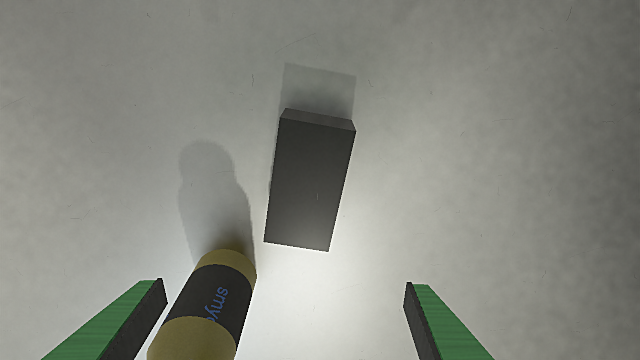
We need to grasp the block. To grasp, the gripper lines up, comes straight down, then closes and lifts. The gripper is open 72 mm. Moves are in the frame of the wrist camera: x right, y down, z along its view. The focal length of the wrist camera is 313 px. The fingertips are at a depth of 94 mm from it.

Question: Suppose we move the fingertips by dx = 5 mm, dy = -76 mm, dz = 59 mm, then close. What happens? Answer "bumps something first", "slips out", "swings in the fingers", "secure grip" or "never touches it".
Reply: never touches it

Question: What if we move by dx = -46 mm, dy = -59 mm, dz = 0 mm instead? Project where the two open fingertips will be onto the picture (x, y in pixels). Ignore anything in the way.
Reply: (13, 94) and (251, 97)

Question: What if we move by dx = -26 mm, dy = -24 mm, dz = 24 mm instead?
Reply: (129, 204) and (319, 207)

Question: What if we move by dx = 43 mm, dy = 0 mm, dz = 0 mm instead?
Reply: (307, 290) and (546, 294)

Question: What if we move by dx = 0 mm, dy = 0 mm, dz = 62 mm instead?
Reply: (226, 246) and (371, 248)

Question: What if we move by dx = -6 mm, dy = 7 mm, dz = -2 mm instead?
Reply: (141, 315) and (384, 319)
